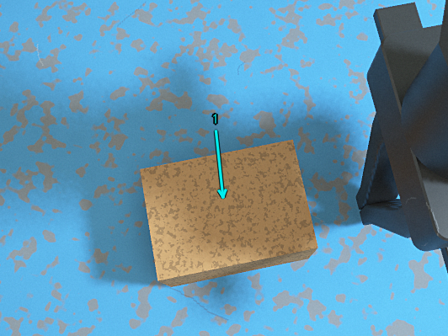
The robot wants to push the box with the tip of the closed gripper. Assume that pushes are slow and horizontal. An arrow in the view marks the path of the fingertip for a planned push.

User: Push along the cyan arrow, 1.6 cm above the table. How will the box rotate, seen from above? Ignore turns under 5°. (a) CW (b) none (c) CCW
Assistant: b
